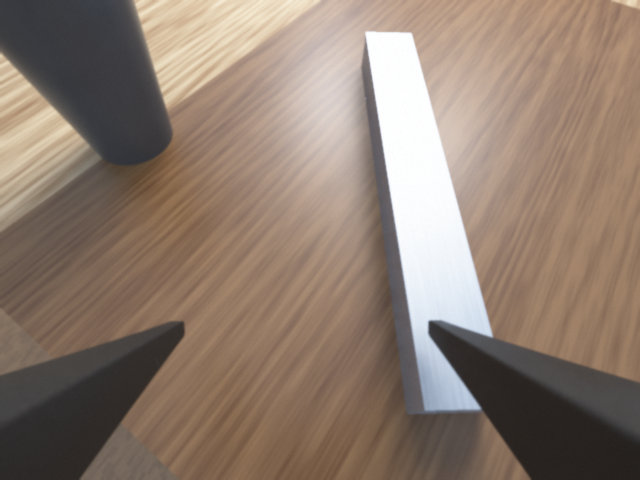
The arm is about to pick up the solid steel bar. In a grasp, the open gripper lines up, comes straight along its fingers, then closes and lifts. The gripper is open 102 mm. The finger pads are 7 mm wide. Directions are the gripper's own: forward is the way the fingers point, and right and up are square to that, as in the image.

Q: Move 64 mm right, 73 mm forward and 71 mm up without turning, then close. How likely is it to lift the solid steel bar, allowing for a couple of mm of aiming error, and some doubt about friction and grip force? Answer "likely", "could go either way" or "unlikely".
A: could go either way
